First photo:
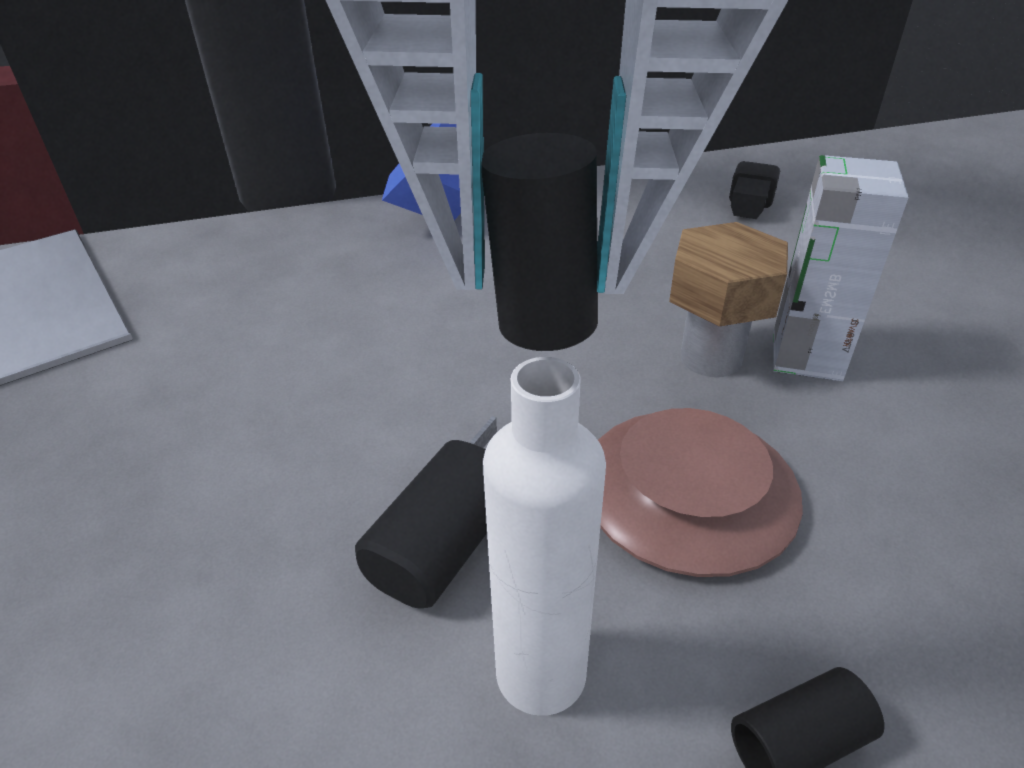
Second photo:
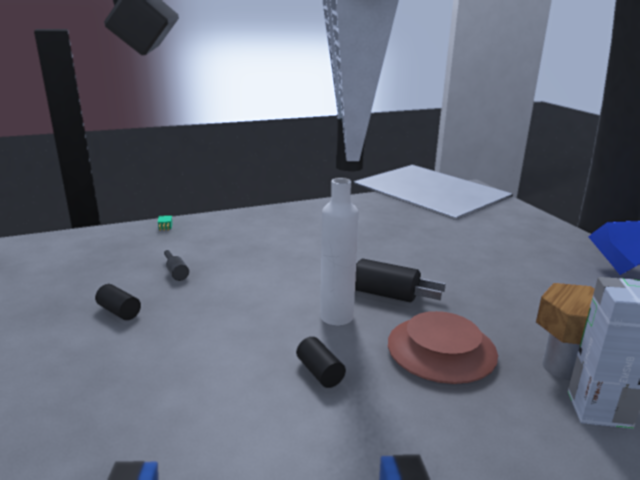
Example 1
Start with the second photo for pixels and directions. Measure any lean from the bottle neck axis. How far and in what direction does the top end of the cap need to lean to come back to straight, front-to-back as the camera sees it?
4° toward the camera
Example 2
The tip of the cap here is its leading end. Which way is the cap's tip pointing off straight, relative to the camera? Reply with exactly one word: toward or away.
toward
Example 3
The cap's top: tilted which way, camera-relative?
Away from the camera.
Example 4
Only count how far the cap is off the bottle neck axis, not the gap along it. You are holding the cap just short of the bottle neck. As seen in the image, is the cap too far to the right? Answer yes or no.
Yes
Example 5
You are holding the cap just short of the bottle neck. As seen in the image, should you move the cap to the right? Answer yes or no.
No
